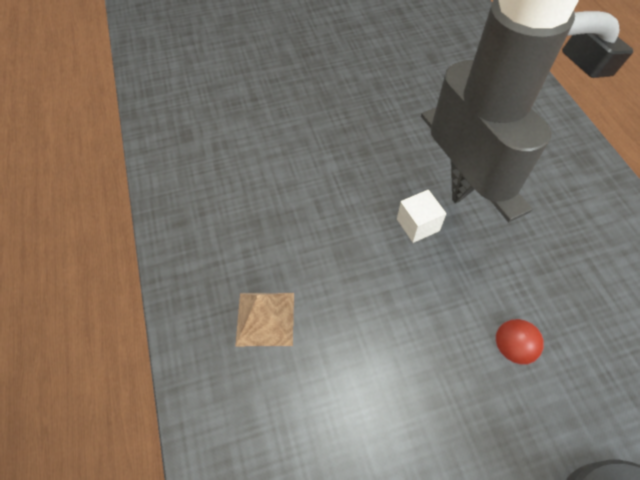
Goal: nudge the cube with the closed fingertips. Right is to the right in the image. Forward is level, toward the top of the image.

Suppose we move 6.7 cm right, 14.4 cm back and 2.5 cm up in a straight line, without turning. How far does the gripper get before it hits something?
All the way
